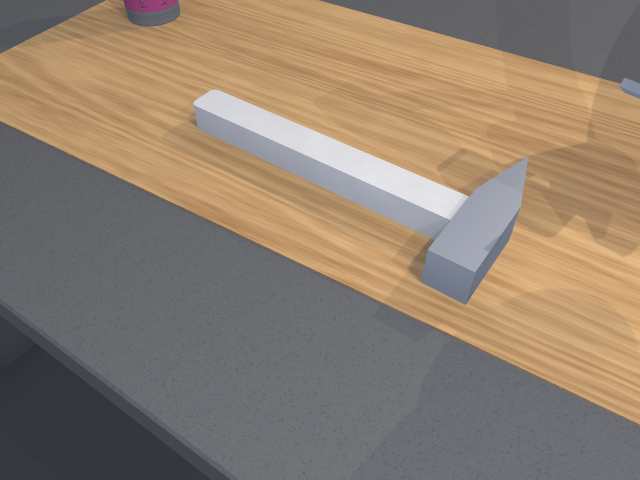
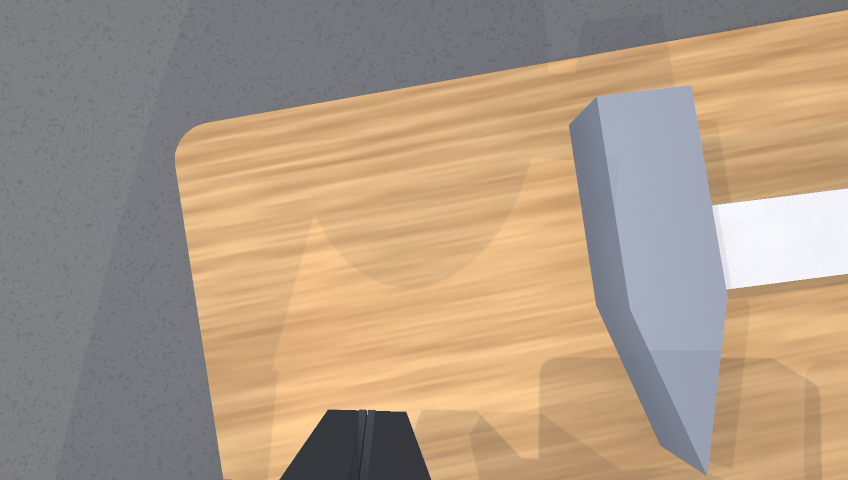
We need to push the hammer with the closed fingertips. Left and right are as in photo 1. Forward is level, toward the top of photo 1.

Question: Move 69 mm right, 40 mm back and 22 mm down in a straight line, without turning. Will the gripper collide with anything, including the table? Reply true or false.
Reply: false
